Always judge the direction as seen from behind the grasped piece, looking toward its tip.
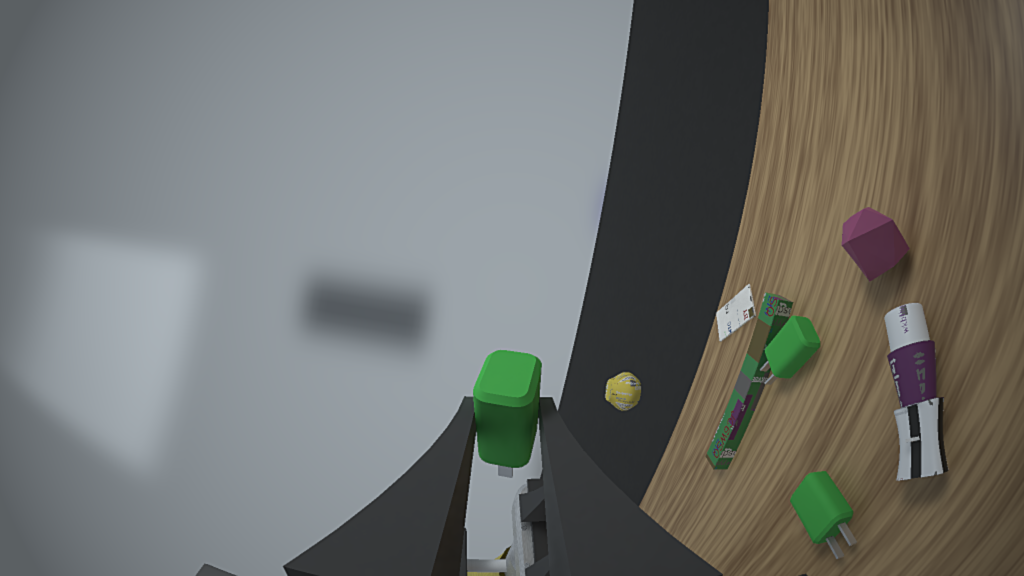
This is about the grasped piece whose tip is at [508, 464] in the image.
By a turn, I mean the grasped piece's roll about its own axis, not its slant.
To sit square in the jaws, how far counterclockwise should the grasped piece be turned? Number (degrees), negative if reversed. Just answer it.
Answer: +12

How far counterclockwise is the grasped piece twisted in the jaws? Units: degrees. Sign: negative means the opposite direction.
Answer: -12
